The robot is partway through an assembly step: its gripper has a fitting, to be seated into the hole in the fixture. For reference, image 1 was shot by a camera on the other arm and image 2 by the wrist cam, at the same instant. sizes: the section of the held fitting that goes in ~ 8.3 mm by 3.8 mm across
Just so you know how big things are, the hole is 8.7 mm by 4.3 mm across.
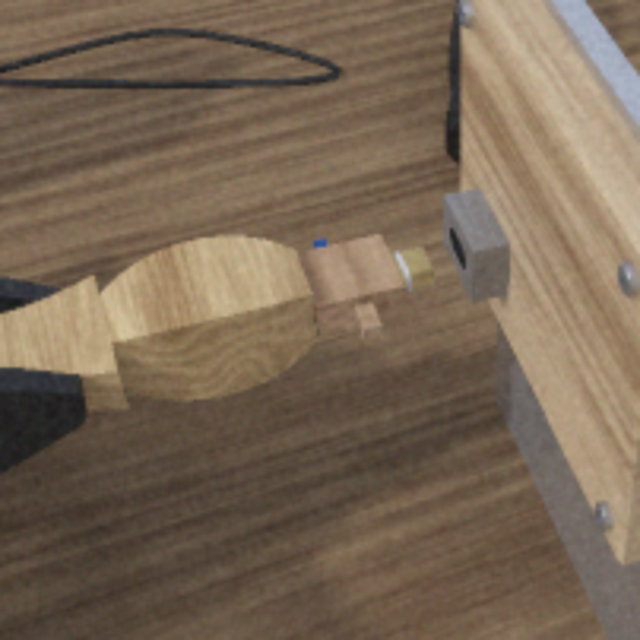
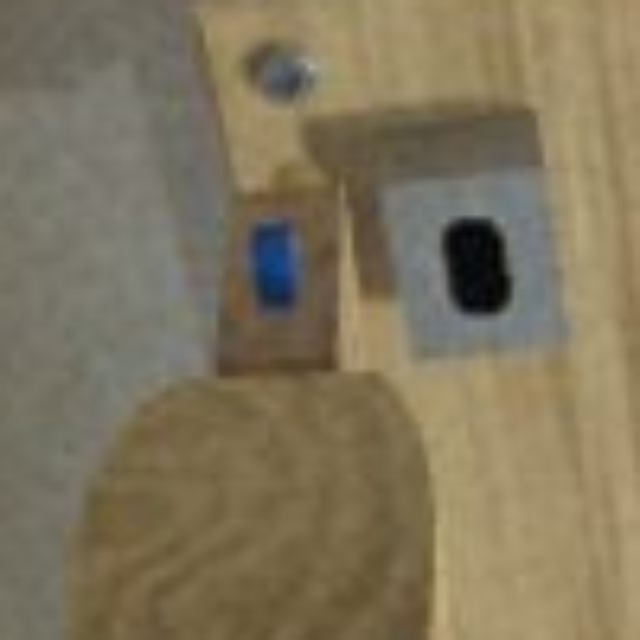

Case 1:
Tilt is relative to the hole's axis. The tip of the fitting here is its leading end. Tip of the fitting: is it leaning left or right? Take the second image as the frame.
Right.
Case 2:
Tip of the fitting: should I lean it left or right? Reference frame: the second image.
Left.
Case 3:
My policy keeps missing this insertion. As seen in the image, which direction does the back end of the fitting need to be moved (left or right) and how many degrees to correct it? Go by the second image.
Right, 2.1 degrees
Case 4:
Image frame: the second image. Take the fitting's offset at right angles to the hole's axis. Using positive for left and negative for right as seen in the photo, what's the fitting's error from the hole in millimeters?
+11.2 mm
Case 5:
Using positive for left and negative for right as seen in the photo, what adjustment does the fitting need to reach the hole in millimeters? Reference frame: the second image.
-11.2 mm
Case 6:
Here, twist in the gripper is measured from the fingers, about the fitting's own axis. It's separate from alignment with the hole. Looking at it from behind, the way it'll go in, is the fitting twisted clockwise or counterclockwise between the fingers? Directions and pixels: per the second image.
clockwise
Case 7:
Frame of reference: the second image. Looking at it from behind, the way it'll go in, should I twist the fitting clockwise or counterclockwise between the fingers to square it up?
counterclockwise
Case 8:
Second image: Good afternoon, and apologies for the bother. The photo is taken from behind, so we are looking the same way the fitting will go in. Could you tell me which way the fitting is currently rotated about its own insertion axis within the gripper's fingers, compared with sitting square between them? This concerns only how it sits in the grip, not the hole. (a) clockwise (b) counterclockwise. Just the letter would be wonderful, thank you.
a
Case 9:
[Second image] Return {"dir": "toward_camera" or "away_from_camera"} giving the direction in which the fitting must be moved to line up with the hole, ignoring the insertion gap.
{"dir": "away_from_camera"}
